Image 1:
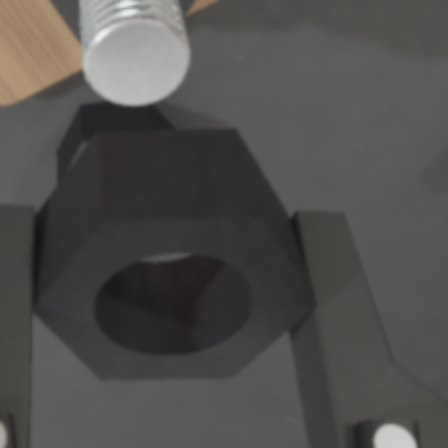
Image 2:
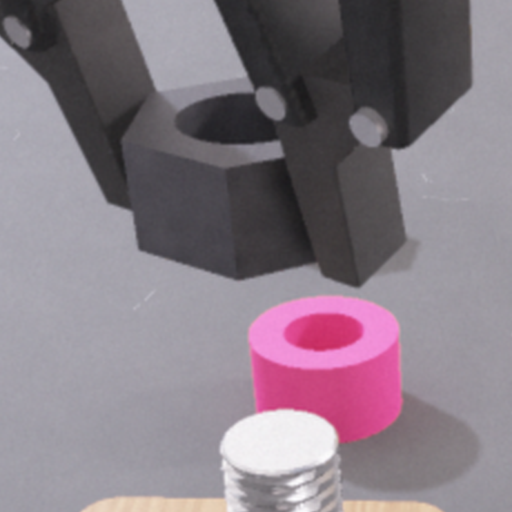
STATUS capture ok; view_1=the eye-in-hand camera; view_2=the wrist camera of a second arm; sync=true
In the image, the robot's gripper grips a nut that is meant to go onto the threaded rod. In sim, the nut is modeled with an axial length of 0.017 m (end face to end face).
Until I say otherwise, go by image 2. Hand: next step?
It's lined up and straight, so guide it straight on.
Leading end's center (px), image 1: (159, 213)
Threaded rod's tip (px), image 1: (137, 65)
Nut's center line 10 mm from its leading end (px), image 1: (167, 266)
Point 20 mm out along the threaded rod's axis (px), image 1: (147, 134)
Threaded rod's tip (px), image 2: (279, 439)
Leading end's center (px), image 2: (258, 226)
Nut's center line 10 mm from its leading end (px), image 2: (252, 163)
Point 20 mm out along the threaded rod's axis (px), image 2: (269, 332)
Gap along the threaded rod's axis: 38.2 mm
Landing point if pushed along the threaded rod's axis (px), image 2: (279, 439)
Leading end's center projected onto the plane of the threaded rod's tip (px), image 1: (137, 65)
